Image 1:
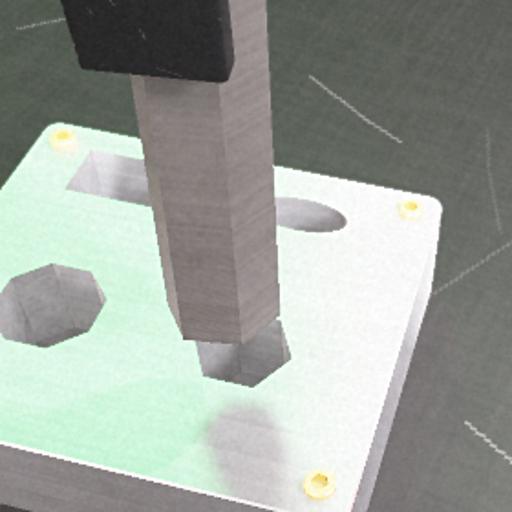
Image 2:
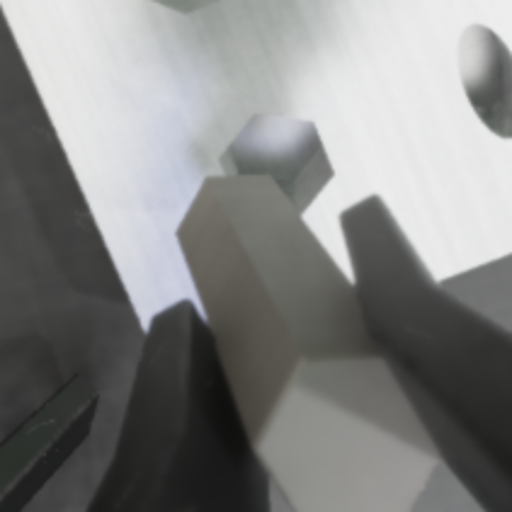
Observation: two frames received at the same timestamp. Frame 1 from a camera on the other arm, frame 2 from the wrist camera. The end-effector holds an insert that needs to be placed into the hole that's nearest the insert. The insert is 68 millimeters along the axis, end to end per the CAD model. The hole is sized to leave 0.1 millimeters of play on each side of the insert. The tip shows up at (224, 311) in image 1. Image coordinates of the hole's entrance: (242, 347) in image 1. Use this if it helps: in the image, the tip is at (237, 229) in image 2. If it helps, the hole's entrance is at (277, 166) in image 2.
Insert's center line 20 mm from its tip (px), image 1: (211, 193)
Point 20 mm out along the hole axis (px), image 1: (231, 262)
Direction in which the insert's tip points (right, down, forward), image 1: [-0.04, 0.70, 0.71]
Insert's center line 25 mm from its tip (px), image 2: (268, 285)
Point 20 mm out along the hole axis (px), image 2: (283, 214)
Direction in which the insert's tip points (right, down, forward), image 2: [-0.13, -0.06, 0.99]
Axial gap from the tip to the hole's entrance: 16.6 mm
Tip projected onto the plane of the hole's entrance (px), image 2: (236, 188)
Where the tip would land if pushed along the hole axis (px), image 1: (234, 379)

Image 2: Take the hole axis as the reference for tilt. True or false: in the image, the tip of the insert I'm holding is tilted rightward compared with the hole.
False

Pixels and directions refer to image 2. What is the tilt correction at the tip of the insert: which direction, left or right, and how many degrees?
Right, 8°

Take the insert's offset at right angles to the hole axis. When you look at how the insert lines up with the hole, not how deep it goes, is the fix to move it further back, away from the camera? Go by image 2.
No

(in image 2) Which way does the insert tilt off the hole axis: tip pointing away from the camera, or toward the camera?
Away

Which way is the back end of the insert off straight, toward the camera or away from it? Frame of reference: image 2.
Toward the camera, by 5°.

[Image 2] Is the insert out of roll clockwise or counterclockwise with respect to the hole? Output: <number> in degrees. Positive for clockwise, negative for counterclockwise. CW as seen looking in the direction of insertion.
-8

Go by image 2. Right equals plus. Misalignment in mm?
-6.0 mm

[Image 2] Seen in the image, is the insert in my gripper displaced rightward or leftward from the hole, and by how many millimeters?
Leftward, 6.0 mm
